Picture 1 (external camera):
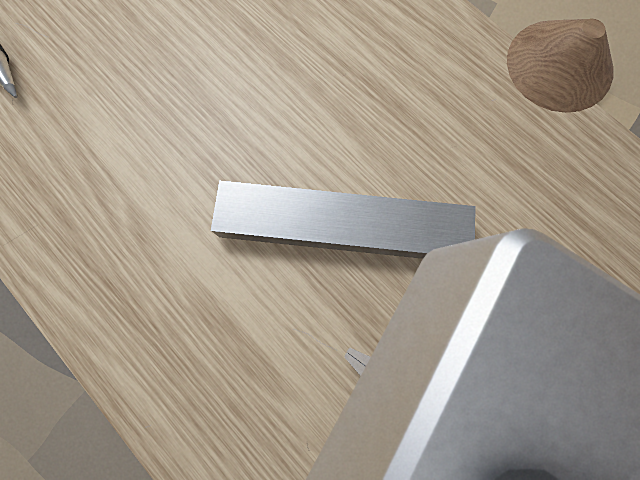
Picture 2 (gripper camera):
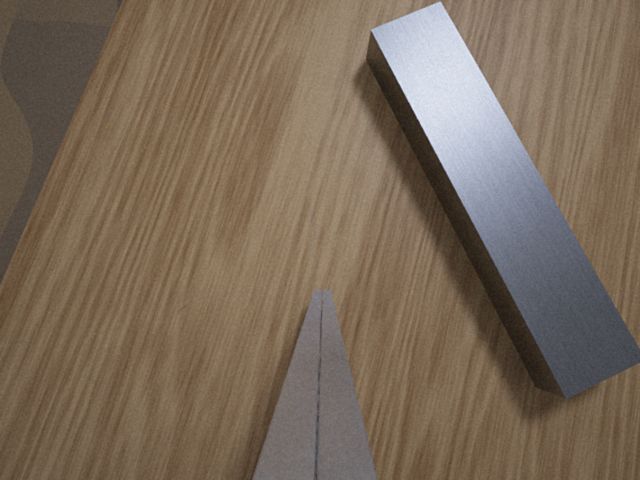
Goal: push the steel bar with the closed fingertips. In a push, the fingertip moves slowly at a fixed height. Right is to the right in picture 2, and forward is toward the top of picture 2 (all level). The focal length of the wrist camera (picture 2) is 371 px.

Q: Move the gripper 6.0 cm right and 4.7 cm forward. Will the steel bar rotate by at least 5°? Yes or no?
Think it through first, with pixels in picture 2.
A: The push goes from [321, 299] to [490, 166].
In picture 2, it goes mostly right.
The center of mass is at [486, 189].
The push's line passes above the center of mass.
Pushing right, above the center of mass, turns it clockwise.
Answer: Yes
